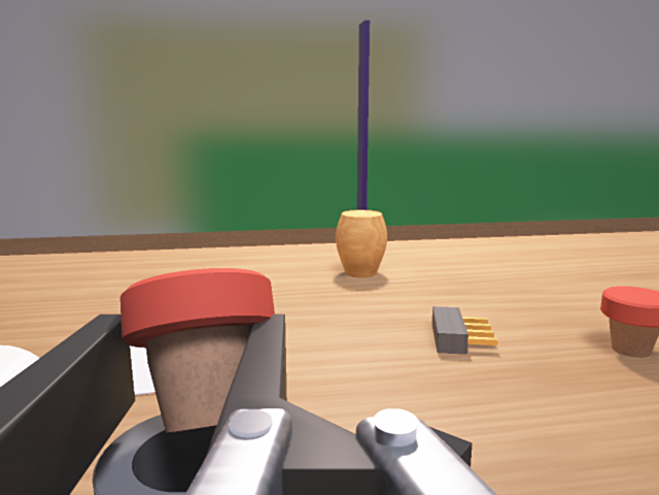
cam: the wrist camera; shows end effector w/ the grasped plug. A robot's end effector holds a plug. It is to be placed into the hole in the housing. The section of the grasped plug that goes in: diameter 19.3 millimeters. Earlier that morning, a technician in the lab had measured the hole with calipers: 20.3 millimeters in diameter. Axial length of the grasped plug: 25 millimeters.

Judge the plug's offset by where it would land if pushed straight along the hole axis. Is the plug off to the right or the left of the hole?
It's off to the right.
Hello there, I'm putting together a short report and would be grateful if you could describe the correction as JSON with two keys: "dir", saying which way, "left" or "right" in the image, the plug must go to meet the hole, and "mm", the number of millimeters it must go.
{"dir": "left", "mm": 3}
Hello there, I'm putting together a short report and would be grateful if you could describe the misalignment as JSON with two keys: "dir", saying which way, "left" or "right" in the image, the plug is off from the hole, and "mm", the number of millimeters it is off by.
{"dir": "right", "mm": 3}
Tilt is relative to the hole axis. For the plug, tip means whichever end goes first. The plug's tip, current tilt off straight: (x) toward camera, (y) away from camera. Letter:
x
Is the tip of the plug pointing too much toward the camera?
Yes
